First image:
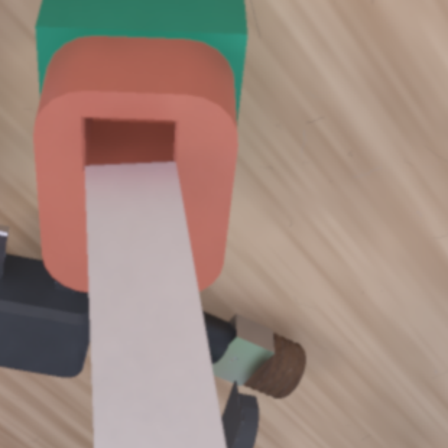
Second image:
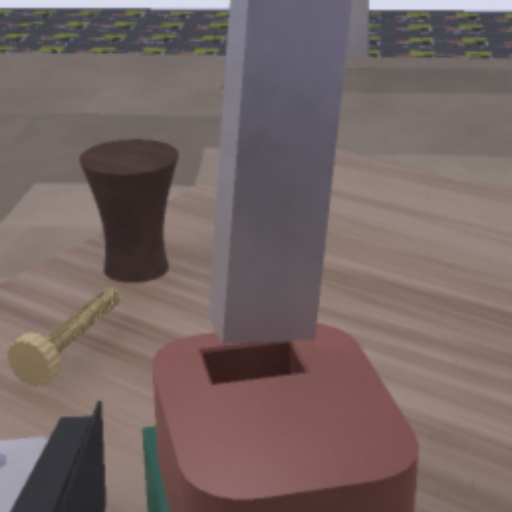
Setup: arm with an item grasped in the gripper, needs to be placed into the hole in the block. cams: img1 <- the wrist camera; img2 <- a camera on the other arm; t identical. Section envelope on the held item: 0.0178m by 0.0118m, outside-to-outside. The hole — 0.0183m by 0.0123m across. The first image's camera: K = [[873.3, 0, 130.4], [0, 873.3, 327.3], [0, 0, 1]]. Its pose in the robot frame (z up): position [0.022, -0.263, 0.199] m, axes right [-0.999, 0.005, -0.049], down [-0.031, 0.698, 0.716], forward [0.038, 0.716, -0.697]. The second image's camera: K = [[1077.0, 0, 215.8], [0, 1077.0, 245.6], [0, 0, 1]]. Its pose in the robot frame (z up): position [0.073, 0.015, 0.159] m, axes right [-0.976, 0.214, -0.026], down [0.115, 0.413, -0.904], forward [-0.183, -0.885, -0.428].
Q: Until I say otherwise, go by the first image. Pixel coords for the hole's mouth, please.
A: x=129, y=147
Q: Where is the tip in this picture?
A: x=130, y=189
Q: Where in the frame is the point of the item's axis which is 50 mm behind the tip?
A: x=148, y=366
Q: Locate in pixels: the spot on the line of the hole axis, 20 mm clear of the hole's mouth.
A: x=124, y=208
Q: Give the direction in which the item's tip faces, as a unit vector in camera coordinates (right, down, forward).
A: [-0.06, -0.68, 0.74]
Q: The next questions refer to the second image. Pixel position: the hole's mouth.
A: x=252, y=360
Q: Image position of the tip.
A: x=260, y=328
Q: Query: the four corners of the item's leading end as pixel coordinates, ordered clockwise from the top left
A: x=208, y=316, x=296, y=313, x=315, y=339, x=222, y=343
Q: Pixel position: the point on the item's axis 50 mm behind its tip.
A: x=283, y=66
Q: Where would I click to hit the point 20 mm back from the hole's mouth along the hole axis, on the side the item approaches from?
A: x=251, y=269
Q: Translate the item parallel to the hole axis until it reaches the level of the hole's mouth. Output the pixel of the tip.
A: x=261, y=369
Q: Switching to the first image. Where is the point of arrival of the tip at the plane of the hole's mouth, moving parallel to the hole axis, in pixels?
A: x=133, y=162
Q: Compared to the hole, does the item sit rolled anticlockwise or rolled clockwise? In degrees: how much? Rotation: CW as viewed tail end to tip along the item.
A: anticlockwise, 2°
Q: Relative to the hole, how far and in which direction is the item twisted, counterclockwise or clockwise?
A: It's twisted 2° counterclockwise.
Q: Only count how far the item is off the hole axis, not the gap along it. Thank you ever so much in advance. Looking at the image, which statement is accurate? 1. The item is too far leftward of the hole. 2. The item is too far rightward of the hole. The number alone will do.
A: 2
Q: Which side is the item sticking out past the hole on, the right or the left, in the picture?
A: right
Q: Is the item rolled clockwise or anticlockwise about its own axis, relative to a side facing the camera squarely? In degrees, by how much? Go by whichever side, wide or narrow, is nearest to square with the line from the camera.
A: clockwise, 4°
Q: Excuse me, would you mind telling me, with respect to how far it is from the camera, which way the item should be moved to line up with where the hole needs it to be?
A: Nearer the camera
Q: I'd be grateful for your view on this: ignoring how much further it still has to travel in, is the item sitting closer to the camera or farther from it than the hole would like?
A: farther
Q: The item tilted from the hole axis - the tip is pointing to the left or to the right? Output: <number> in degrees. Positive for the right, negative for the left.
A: -6
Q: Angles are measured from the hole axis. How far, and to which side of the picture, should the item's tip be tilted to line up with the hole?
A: 6° to the right
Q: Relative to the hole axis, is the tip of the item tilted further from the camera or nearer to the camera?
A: further
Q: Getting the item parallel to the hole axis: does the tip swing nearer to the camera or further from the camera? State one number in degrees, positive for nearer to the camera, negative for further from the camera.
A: 4
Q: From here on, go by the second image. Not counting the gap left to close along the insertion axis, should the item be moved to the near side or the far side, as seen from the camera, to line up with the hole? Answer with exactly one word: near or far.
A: far
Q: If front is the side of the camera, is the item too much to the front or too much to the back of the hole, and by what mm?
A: Too much to the front, 3.4 mm.
